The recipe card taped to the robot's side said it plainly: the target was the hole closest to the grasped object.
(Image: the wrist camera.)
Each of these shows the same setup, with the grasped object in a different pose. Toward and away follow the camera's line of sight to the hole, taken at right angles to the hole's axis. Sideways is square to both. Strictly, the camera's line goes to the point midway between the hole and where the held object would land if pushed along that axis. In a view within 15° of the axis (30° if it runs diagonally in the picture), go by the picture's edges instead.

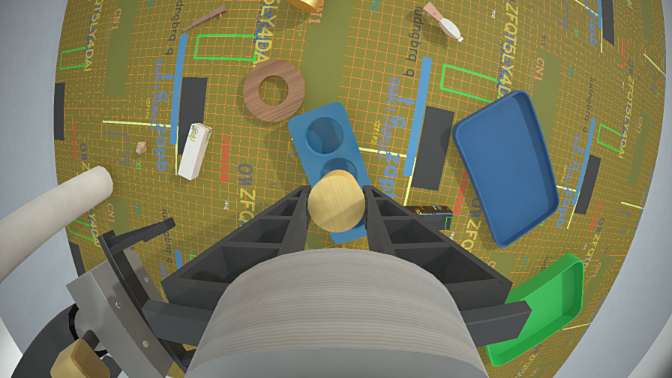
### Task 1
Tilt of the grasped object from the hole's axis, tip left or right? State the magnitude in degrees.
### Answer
right, 1°
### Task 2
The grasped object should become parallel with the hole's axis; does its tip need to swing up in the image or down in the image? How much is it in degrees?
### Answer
up, 10°
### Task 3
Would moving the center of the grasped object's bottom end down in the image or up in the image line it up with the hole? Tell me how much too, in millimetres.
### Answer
down, 0.1 mm
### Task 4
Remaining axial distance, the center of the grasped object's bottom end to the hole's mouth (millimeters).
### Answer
Can't tell exactly when looking along the axis: roughly 36 to 63 mm. A side view would help.

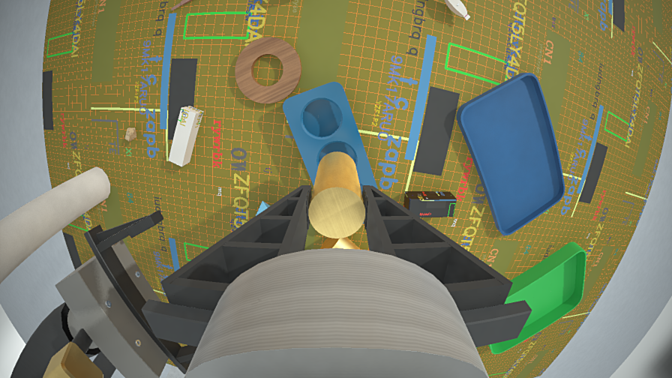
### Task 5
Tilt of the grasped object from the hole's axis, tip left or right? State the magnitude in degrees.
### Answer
0°
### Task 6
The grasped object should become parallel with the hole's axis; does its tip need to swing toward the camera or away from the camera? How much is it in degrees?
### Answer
0°
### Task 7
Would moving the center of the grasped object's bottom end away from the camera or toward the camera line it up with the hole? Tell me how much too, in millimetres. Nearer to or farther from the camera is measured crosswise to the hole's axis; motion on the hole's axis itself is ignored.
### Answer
0.0 mm
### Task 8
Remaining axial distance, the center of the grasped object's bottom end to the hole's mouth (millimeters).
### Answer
Can't tell exactly from this far: roughly 24 to 50 mm. A closer look would help.

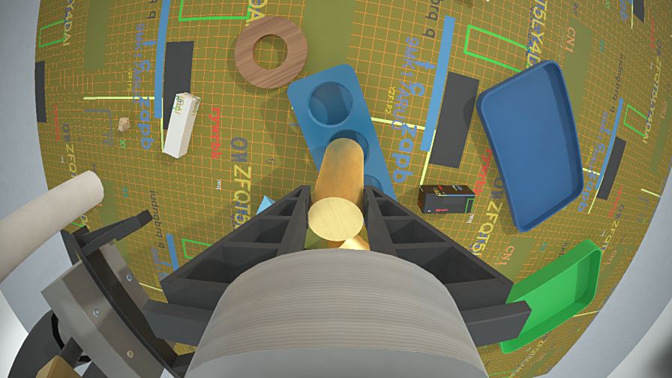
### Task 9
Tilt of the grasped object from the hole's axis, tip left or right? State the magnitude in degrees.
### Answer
right, 4°
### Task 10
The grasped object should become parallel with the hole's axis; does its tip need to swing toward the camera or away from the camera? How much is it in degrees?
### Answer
away, 9°
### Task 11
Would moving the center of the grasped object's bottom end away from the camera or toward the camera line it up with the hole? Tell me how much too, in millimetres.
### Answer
toward, 1.1 mm
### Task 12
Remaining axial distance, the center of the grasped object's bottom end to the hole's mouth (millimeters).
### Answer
Can't tell exactly from this far: roughly 5 to 29 mm. A closer look would help.

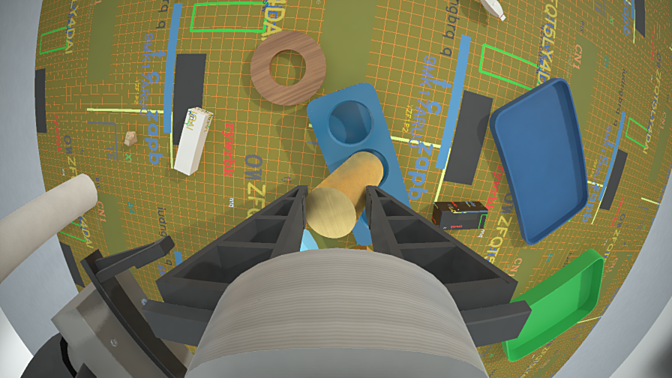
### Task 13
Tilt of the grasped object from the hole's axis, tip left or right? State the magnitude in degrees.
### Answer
right, 18°
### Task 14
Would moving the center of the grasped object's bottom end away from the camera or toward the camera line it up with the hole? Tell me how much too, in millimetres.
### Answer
away, 2.5 mm
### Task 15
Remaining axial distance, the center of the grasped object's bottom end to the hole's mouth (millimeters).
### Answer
Can't tell exactly from this far: roughly 1 to 25 mm. A closer look would help.

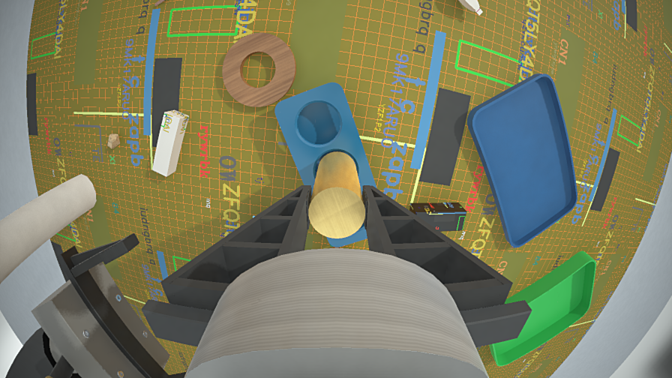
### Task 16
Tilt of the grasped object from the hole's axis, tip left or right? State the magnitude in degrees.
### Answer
0°
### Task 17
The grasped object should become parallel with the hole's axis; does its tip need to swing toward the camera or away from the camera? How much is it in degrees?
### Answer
0°
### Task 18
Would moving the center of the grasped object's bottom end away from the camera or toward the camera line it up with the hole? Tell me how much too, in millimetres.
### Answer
away, 0.9 mm
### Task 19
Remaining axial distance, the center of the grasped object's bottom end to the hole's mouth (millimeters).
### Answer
Can't tell exactly from this far: roughly 0 to 20 mm. A closer look would help.

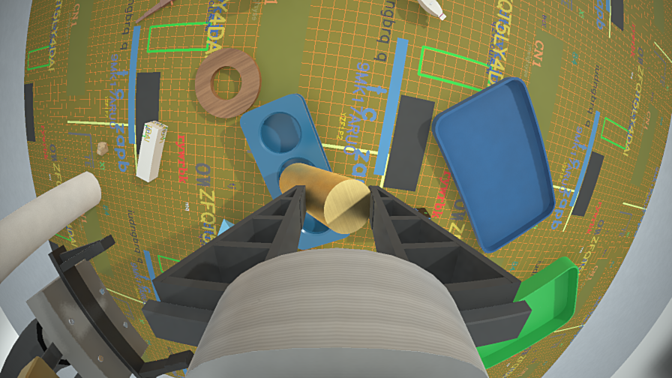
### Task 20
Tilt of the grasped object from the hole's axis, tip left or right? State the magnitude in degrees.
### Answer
left, 23°
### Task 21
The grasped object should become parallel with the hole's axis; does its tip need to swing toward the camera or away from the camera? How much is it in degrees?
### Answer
toward, 19°
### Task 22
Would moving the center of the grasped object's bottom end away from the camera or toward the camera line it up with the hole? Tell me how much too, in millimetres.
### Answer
away, 2.8 mm
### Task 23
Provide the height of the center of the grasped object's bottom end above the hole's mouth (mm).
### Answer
16.2 mm

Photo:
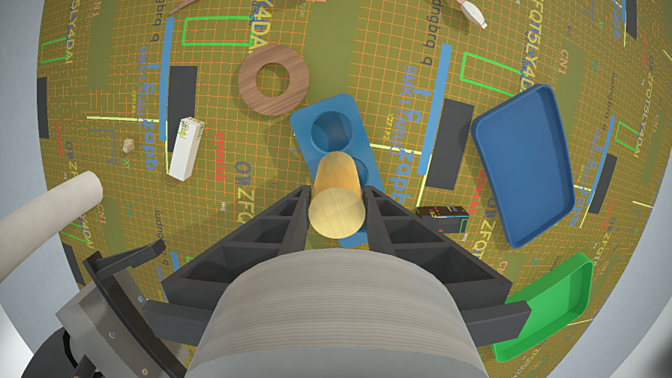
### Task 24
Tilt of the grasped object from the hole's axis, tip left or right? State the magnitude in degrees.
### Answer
0°
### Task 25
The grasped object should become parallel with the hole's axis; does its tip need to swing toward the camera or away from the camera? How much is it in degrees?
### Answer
0°
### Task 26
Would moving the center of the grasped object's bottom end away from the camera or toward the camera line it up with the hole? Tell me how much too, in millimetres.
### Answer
away, 11.0 mm
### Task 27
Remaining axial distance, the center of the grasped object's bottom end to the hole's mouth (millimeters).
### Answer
Can't tell exactly from this far: roughly 8 to 32 mm. A closer look would help.

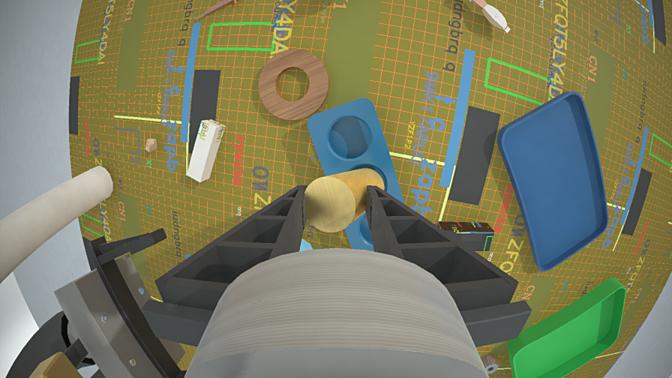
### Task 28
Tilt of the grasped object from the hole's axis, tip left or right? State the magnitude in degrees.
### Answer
right, 13°
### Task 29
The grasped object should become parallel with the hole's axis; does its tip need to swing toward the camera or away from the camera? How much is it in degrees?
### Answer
toward, 7°
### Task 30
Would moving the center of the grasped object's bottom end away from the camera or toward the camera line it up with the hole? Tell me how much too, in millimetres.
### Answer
toward, 0.2 mm
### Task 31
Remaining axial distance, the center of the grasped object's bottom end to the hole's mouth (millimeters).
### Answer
Can't tell exactly from this far: roughly 0 to 24 mm. A closer look would help.
